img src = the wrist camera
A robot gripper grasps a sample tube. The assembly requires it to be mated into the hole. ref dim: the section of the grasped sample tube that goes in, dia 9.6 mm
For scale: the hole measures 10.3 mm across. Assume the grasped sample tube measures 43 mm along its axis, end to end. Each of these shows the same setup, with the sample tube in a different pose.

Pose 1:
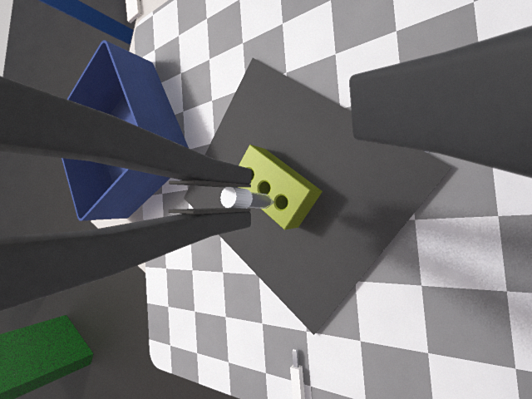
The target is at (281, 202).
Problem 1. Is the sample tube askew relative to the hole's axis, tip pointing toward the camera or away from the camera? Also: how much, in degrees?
Toward, 3°
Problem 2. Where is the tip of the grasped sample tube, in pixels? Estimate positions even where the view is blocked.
(272, 202)
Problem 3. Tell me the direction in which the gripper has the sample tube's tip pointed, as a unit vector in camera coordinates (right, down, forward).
[0.59, 0.08, 0.80]

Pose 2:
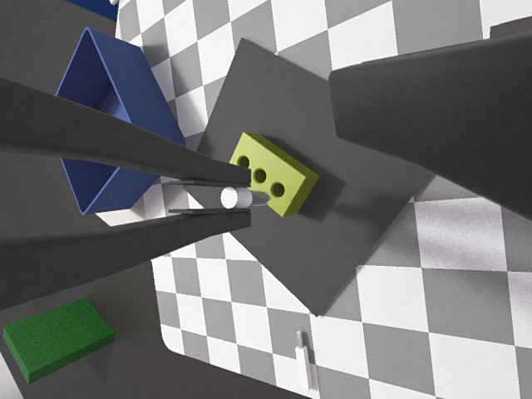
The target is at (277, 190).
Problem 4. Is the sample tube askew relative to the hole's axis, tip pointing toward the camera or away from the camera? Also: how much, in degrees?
Away, 2°
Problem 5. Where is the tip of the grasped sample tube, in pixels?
(270, 198)
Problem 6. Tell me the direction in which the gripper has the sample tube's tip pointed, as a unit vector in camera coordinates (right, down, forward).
[0.54, 0.00, 0.84]

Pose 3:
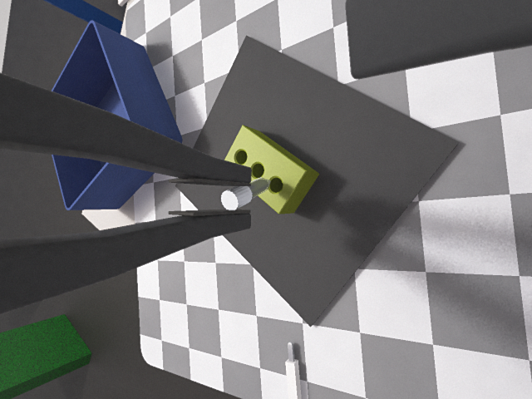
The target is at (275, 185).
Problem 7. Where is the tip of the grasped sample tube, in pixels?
(269, 181)
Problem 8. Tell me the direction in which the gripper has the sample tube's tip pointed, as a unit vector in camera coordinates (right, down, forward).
[0.52, -0.30, 0.80]

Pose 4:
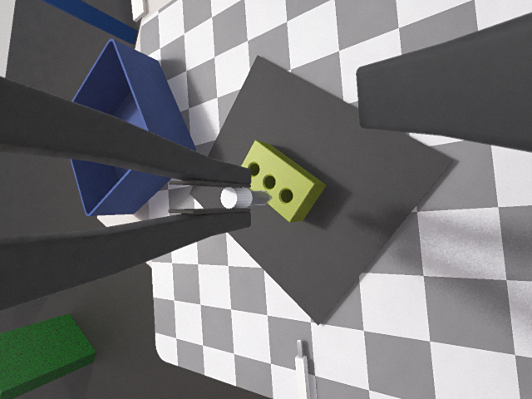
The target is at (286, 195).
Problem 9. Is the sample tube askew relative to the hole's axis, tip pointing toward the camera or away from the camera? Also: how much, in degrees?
Toward, 1°
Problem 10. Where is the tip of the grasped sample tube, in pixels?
(270, 197)
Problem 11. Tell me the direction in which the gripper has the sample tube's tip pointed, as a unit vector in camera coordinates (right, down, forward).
[0.56, -0.01, 0.83]

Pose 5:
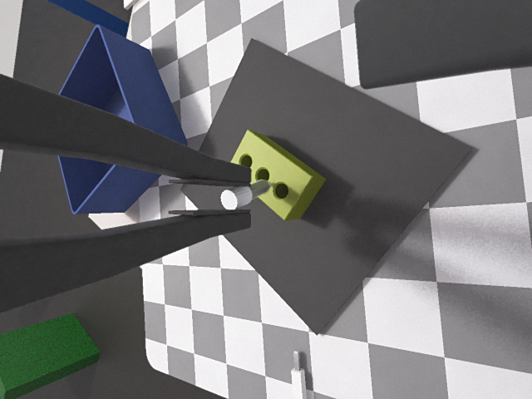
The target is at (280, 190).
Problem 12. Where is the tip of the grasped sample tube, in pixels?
(270, 183)
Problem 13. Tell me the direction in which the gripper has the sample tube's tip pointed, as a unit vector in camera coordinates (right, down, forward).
[0.55, -0.26, 0.79]

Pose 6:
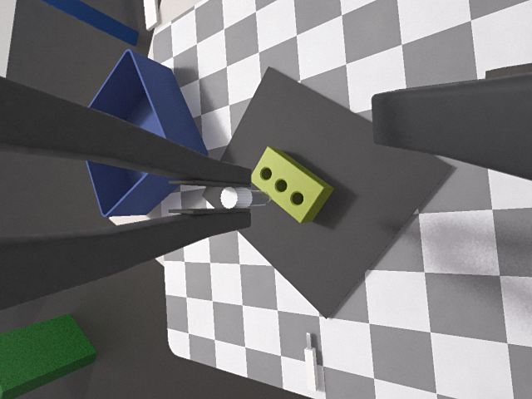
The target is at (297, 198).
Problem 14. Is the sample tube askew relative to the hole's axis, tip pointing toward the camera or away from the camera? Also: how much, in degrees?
0°
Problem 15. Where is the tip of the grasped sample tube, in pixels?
(270, 198)
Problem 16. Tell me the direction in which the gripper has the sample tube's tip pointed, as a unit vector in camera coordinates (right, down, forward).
[0.54, 0.00, 0.84]

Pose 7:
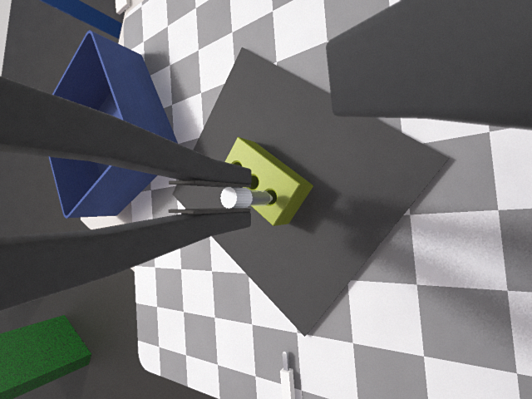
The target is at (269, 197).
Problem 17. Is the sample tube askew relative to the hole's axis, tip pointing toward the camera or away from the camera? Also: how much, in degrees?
Toward, 2°
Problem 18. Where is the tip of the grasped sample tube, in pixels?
(271, 198)
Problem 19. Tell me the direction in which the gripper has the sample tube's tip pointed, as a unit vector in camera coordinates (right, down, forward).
[0.57, 0.01, 0.82]
